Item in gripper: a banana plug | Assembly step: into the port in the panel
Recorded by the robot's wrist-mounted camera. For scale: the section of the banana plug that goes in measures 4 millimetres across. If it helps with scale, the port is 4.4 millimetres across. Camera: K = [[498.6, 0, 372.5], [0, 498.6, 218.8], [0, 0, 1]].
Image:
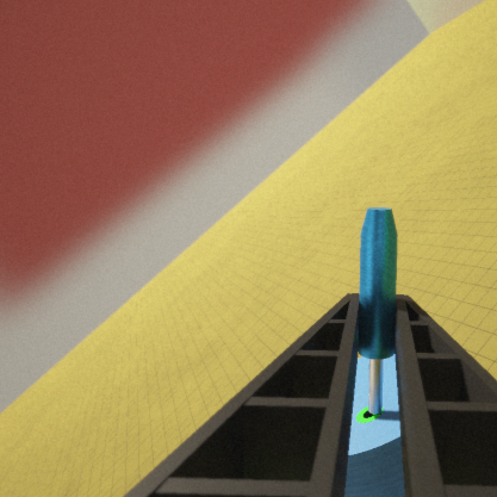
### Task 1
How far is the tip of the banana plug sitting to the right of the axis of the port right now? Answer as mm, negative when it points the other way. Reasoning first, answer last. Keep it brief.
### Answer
Tip at [375, 412], port at [369, 413]
Gap along the axis ≈ 0.7 mm
Pushed straight in, it lands at [375, 414]
Its miss has a component of 5.5 px right
Scale that way ≈ 3.52 px/mm
Offset = 5.5 / 3.52 = 1.6 mm
Answer: +1.6
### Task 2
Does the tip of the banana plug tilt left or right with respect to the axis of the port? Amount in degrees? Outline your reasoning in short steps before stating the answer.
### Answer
Tip at [375, 412]
50 mm back along its center line: [378, 239]
If it were straight, that would be at [311, 252]
The difference has a component of 66.9 px right
At about 3.68 px/mm, that's 66.9 / 3.68 = 18.2 mm
Its rear end leans asin(18.2 / 50) = 21° that way, so its tip points left
Answer: 21° left
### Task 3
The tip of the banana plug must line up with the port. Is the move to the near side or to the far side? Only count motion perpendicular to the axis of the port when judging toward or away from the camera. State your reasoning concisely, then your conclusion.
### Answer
Tip at [375, 412], port at [369, 413]
Gap along the axis ≈ 0.7 mm
Pushed straight in, it lands at [375, 414]
Its miss has a component of 3.2 px to the near side
Scale that way ≈ 1.78 px/mm
Offset = 3.2 / 1.78 = 1.8 mm
Answer: far side
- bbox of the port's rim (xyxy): [362, 408, 376, 418]
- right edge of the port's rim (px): [376, 410]
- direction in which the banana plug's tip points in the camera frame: [-0.02, 0.99, 0.13]
